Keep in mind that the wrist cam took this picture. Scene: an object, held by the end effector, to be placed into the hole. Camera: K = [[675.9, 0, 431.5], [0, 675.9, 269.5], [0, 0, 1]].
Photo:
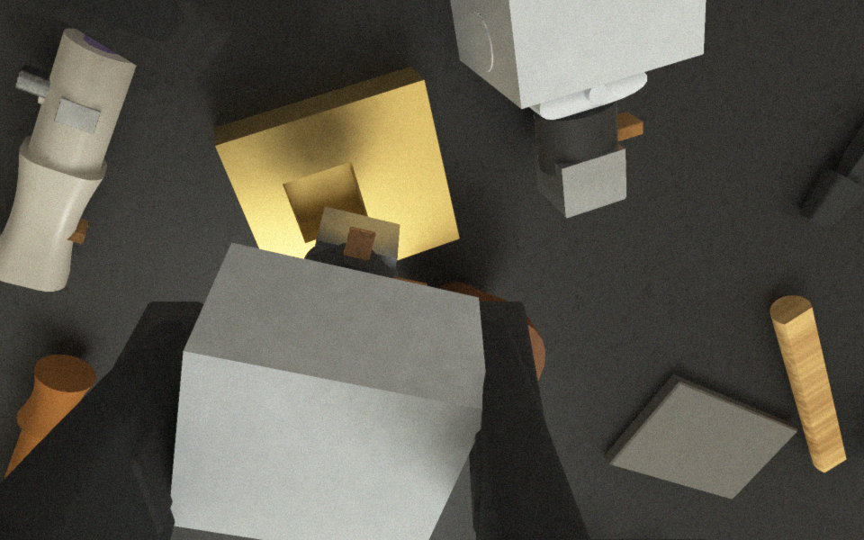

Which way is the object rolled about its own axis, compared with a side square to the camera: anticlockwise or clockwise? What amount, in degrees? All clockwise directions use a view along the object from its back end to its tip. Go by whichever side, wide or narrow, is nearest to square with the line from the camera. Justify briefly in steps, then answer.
Across its tip, its midline runs from (320, 236) to (389, 252)
Square to the camera, that would run from (319, 238) to (390, 250)
So it's rolled about 4° clockwise
Answer: clockwise, 4°
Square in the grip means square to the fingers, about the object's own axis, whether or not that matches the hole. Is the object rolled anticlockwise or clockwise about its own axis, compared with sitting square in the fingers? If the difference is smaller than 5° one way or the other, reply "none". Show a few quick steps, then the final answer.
Across its tip, its midline runs from (320, 236) to (389, 252)
Square in the fingers, that would run from (319, 244) to (390, 244)
So it's rolled about 16° clockwise
Answer: clockwise
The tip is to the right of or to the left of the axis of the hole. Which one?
right
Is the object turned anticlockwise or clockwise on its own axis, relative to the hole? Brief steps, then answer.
Across its tip, its midline runs from (320, 236) to (389, 252)
Matched to the hole, that would run from (321, 250) to (389, 238)
So it's rolled about 27° clockwise
Answer: clockwise
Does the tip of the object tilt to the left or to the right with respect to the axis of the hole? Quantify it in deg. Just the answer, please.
right, 17°
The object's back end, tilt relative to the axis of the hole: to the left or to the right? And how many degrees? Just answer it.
left, 17°
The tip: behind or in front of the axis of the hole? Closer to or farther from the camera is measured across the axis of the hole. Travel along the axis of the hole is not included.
behind
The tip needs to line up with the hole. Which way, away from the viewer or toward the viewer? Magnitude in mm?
toward, 2.6 mm
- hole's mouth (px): (327, 203)
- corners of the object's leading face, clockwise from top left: (326, 206), (397, 223), (381, 279), (314, 264)
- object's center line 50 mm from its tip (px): (320, 449)
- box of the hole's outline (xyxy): [282, 161, 369, 243]
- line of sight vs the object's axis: 34°
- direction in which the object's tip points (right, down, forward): [0.00, -0.58, 0.82]
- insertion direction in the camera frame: [-0.29, -0.51, 0.81]
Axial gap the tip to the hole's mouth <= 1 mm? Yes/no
no
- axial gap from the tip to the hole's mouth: 15.4 mm
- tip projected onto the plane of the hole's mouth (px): (341, 210)
